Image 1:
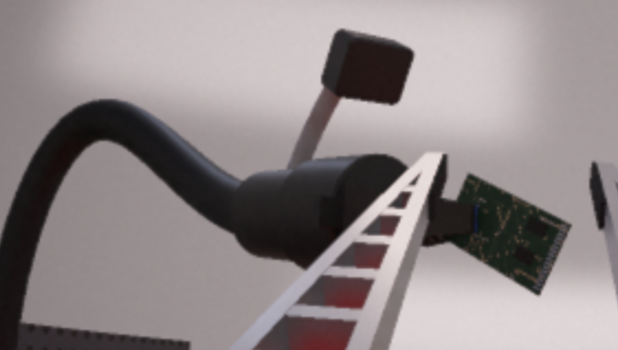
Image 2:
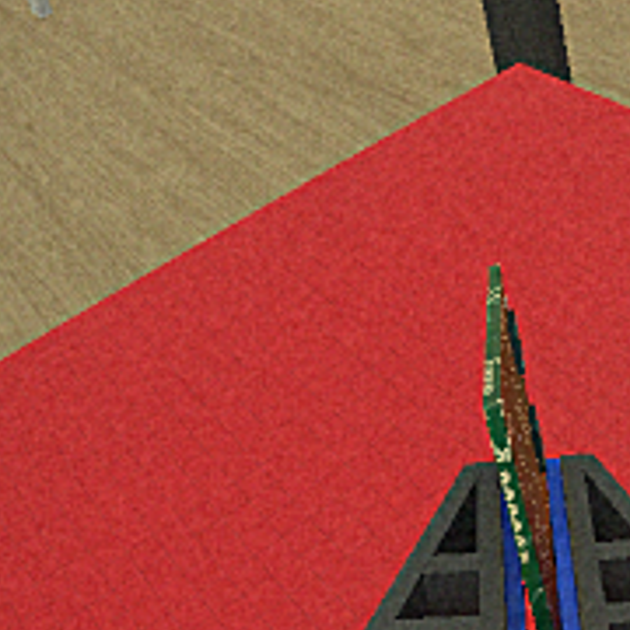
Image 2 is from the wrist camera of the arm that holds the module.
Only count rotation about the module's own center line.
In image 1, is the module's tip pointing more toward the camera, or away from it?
toward
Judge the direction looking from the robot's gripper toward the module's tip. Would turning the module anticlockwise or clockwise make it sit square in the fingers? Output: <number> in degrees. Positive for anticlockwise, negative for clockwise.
-7
